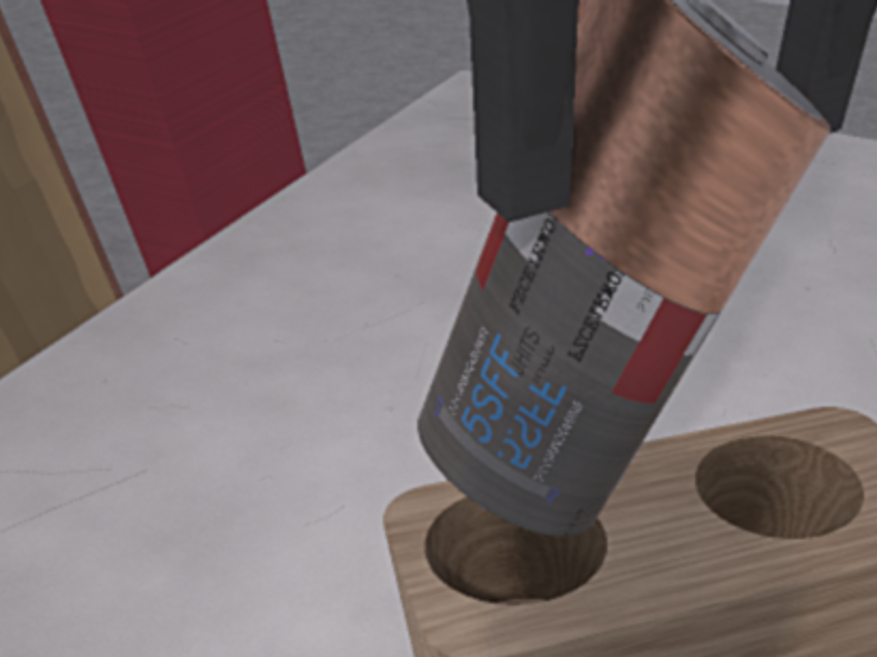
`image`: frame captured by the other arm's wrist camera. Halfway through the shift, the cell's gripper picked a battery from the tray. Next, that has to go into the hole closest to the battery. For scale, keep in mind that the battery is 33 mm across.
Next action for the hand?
Swing the battery's top 28° to the left and 3° nearer to the camera, pivoting on its leading end. Move the battery 1 mm further from the camera. Then push it straight in.
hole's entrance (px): (516, 542)
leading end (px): (510, 468)
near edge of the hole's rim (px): (521, 605)
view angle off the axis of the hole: 52°
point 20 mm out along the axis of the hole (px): (509, 441)
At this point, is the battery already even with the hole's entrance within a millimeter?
no
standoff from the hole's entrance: 16 mm
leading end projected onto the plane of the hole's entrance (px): (516, 547)
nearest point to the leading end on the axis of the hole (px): (510, 463)
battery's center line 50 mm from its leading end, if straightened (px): (481, 80)
